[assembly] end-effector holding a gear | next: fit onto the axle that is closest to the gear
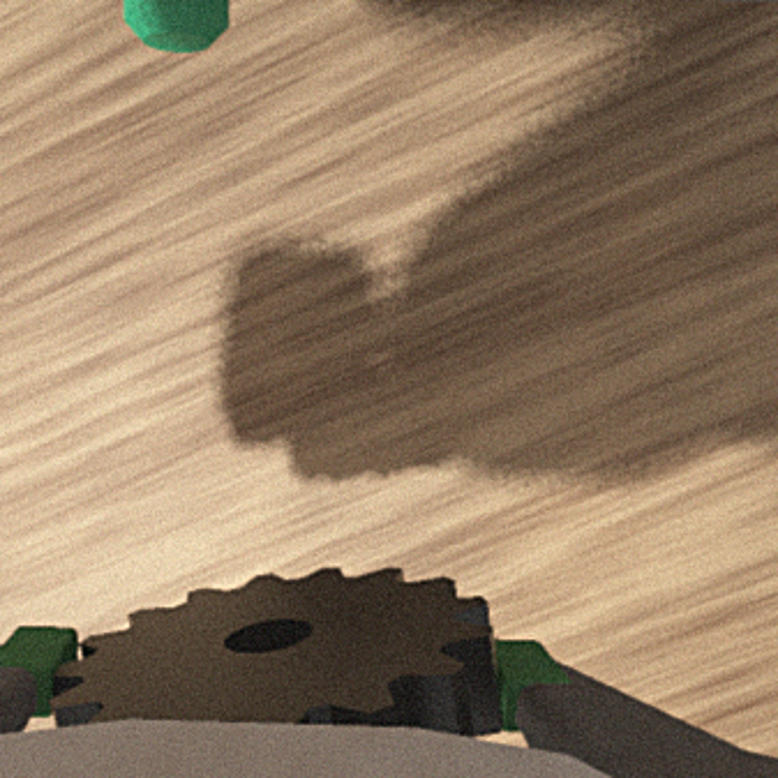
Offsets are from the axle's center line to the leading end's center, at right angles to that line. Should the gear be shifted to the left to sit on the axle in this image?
Yes
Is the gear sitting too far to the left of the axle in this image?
No
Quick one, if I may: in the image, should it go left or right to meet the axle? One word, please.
left
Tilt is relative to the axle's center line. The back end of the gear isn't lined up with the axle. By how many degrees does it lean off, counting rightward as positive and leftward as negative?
+10.8°
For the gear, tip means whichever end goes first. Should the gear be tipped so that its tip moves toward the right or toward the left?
Its tip should move toward the right.
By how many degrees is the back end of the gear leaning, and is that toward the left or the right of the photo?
10.8°, toward the right.
